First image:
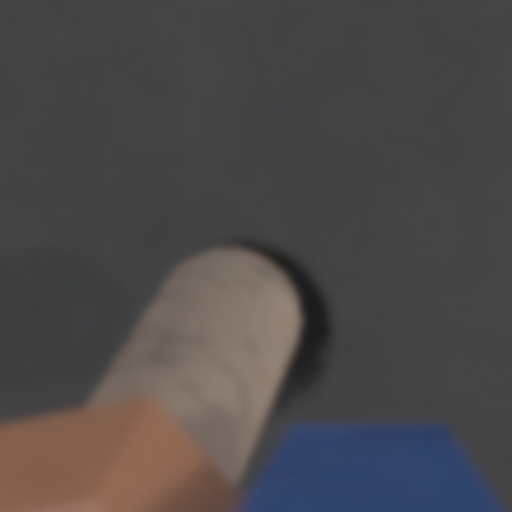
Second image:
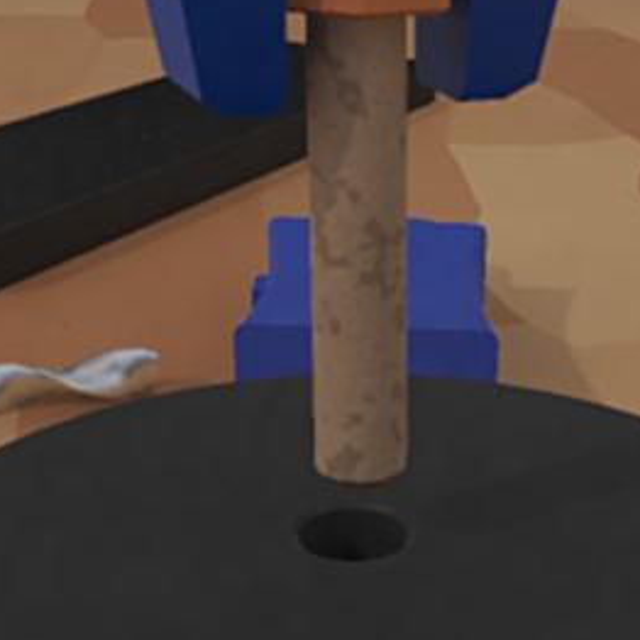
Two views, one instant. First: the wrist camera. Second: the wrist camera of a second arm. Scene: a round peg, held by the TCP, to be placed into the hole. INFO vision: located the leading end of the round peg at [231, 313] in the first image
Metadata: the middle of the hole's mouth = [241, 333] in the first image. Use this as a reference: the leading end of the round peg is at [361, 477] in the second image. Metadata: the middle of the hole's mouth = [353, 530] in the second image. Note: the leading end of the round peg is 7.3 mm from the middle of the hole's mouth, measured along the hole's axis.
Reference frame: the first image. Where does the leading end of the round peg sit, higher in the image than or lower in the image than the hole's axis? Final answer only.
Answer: Higher
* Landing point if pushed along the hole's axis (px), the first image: [247, 286]
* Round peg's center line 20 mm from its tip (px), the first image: [177, 414]
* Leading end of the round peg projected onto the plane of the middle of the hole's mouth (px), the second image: [360, 544]
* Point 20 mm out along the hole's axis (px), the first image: [191, 418]
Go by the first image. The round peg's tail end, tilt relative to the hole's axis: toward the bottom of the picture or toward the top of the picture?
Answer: Down
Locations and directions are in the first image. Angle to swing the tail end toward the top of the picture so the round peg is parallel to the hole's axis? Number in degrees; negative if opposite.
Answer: +2
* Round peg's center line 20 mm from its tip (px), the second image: [358, 271]
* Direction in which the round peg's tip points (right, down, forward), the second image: [-0.04, 0.92, 0.40]
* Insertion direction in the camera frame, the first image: [0.00, 0.00, 1.00]
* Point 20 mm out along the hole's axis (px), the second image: [354, 338]
